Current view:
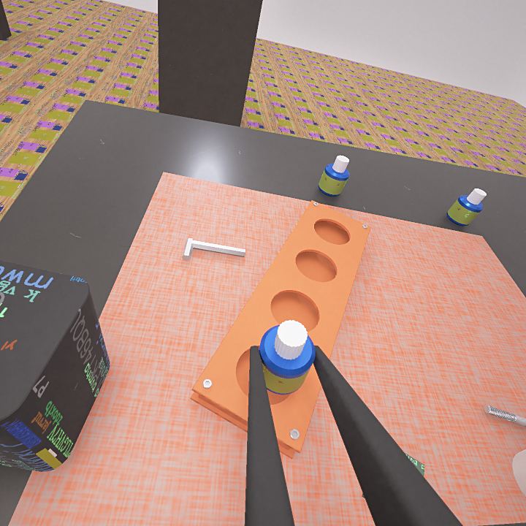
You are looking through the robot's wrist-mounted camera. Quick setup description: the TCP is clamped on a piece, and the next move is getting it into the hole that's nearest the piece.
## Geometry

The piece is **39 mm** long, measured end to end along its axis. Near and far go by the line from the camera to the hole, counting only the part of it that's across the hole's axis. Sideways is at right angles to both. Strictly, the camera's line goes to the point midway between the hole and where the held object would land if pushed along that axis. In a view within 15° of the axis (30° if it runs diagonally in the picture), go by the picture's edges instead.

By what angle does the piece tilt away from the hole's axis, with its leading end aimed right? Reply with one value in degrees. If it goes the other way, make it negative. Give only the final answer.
6

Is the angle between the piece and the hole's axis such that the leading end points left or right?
Right

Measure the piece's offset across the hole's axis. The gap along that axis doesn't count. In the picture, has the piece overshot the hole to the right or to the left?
It has overshot to the right.

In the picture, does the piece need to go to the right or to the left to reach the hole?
It needs to go to the left.

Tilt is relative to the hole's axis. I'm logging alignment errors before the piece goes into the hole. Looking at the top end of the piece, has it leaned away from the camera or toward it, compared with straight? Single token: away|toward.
toward

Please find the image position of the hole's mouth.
(265, 373)

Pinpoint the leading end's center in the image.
(280, 370)

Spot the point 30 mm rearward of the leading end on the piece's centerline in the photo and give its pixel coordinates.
(289, 342)

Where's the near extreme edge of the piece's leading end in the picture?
(270, 388)

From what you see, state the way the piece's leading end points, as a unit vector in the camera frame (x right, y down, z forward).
[-0.08, 0.68, 0.73]

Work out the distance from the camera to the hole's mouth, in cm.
18.0 cm

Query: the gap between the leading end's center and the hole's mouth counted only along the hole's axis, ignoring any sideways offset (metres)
0.007 m

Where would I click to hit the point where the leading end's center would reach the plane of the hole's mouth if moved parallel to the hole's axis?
(276, 376)
